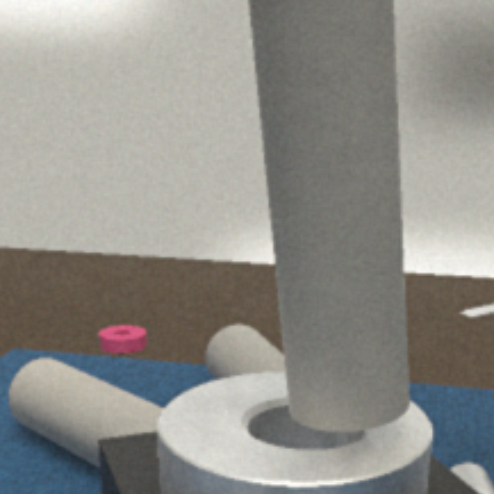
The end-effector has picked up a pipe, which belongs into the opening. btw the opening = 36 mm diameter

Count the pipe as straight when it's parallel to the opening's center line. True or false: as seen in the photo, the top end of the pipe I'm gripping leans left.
True

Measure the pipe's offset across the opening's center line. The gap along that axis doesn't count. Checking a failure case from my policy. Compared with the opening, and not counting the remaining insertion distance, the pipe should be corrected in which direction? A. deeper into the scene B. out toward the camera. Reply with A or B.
A

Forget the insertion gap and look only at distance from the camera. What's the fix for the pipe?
Move it away from the camera.

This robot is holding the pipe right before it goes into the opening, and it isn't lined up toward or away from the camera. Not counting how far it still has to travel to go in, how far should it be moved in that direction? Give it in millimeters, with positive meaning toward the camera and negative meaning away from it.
-3.3 mm

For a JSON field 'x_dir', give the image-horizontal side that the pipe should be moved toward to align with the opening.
left
